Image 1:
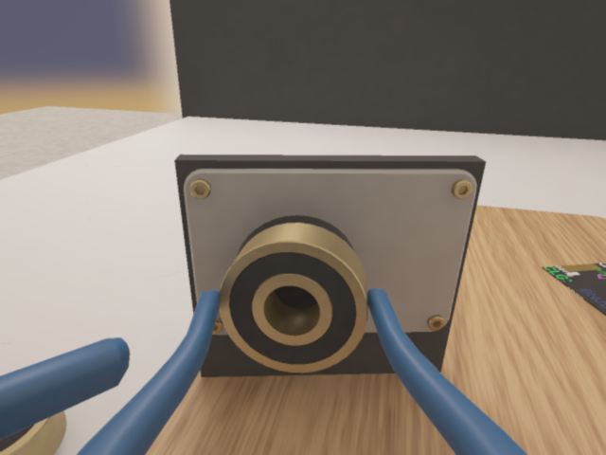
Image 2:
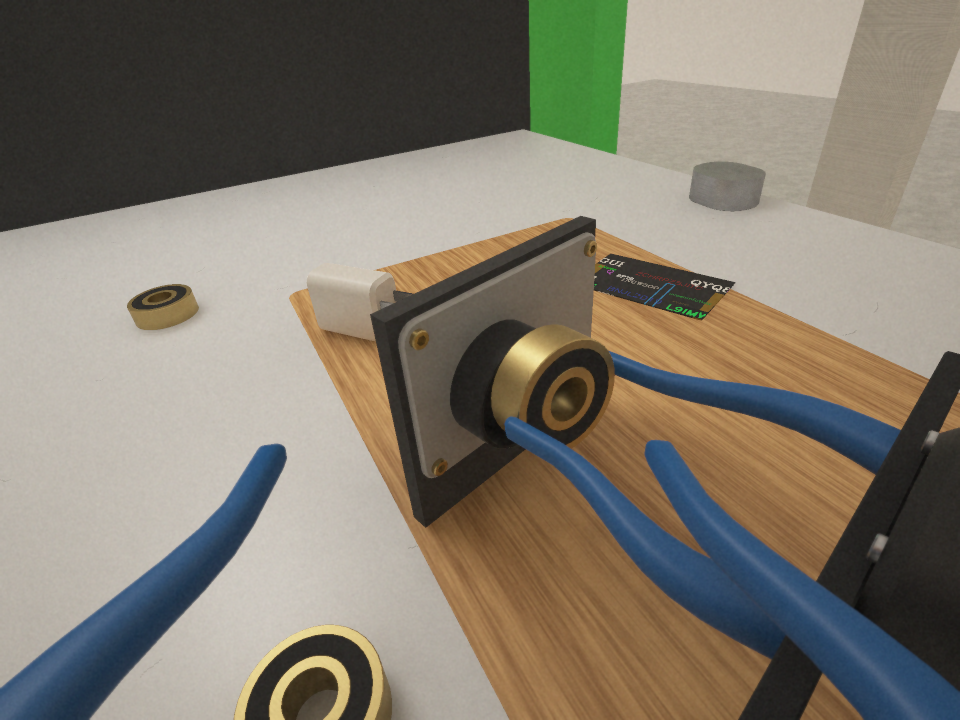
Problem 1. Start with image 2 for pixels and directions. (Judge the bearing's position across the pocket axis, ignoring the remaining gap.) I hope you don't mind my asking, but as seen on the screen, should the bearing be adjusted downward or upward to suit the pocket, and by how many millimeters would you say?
Downward, 5.4 mm

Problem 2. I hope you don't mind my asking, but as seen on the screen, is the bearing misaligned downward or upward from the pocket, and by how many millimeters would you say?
Upward, 5.4 mm

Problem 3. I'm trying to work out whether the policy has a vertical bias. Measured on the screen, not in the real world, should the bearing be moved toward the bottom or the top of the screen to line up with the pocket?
Bottom

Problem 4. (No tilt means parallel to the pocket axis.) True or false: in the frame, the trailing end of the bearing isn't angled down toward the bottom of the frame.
False

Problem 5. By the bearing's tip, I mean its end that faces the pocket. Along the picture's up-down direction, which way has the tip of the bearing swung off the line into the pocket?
Upward

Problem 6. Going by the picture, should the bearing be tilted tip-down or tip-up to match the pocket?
tip-down

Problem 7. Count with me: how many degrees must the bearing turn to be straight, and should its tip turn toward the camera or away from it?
10.4 degrees, toward the camera.

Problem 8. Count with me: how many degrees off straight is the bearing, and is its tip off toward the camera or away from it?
10.4 degrees, away from the camera.

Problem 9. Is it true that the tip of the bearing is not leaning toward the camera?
Yes

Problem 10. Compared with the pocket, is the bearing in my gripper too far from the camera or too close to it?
It's too close to the camera.

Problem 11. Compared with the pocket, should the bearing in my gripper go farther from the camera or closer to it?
It should go farther from the camera.

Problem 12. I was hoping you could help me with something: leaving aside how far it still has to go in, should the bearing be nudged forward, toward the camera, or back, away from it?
back
